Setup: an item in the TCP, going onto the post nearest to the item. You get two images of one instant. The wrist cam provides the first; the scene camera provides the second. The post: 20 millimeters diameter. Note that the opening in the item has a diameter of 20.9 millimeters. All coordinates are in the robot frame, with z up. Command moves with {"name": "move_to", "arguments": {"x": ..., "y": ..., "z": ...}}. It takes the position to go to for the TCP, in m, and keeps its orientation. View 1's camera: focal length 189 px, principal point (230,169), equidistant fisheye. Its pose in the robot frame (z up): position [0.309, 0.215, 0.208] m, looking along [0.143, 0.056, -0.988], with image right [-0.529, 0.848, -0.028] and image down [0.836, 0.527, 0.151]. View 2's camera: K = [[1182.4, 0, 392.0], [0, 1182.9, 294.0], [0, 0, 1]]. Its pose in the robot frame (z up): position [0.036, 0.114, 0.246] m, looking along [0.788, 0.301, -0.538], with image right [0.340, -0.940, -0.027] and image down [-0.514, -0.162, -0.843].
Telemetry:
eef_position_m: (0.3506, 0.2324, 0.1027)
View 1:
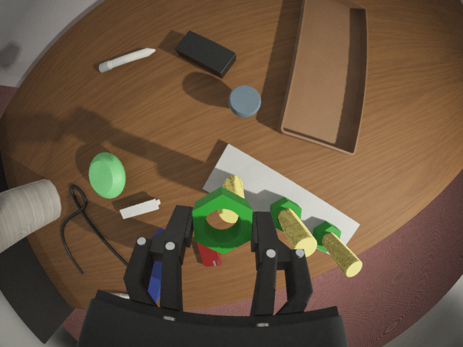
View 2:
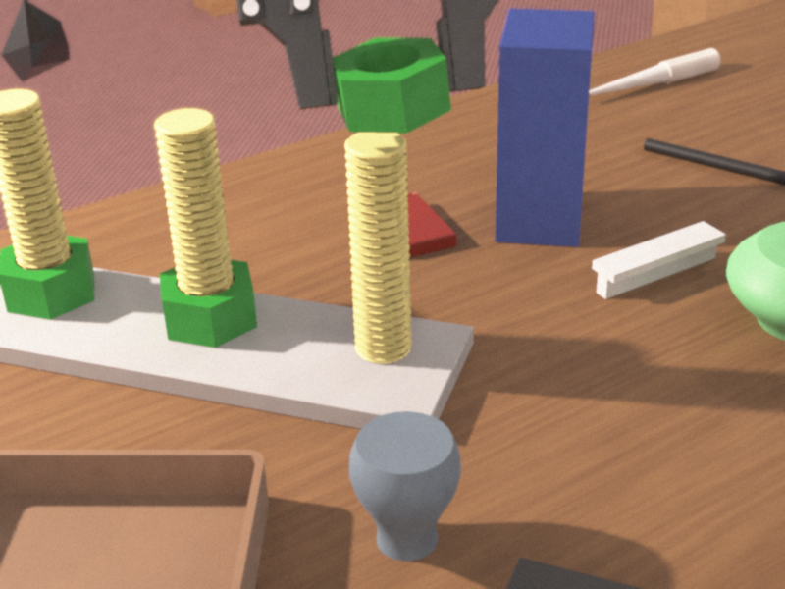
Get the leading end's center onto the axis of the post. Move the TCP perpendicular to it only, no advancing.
{"name": "move_to", "arguments": {"x": 0.3485, "y": 0.2381, "z": 0.1027}}
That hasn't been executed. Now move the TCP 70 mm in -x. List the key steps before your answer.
Now at (0.3506, 0.2324, 0.1027)
Move by (-0.0700, 0.0000, 0.0000)
x: 0.3506 - 0.0700 = 0.2806
y: 0.2324 + 0.0000 = 0.2324
z: 0.1027 + 0.0000 = 0.1027
Answer: {"name": "move_to", "arguments": {"x": 0.2806, "y": 0.2324, "z": 0.1027}}
